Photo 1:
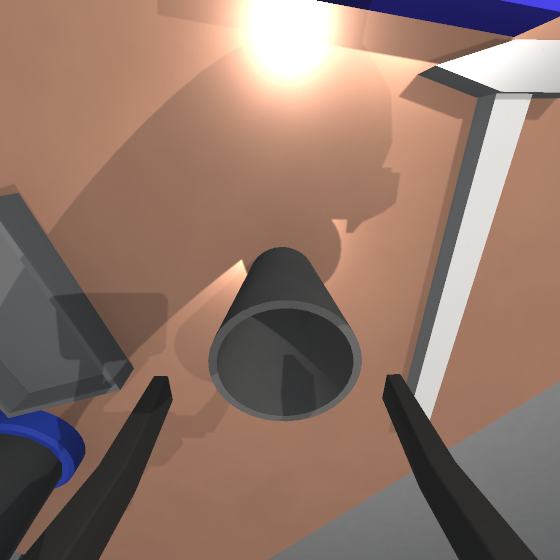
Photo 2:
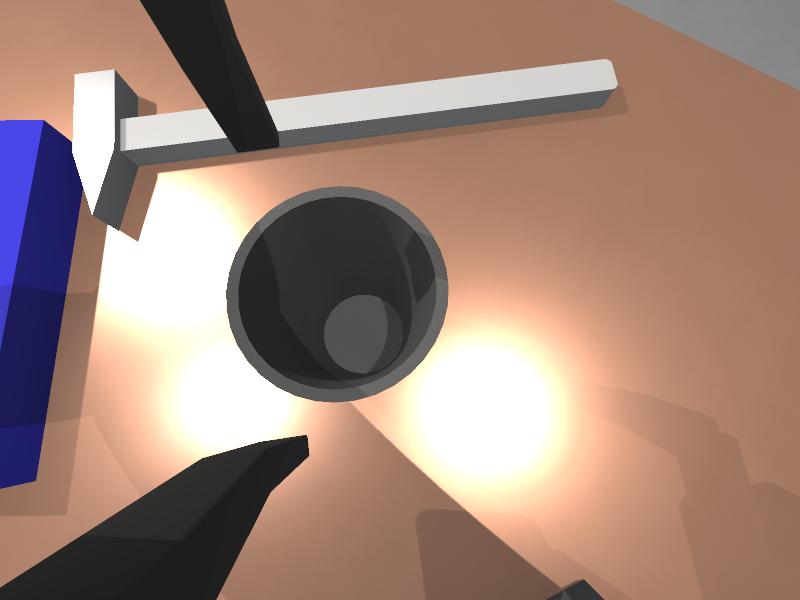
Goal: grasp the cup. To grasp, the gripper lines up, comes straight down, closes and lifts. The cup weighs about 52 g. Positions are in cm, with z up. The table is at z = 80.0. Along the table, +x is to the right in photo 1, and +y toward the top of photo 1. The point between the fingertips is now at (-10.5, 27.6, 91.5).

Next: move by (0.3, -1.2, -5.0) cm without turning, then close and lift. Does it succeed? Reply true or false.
true

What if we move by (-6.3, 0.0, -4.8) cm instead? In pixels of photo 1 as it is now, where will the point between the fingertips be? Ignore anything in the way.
(144, 312)

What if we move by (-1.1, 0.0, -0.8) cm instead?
(247, 371)

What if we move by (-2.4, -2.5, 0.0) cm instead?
(212, 439)
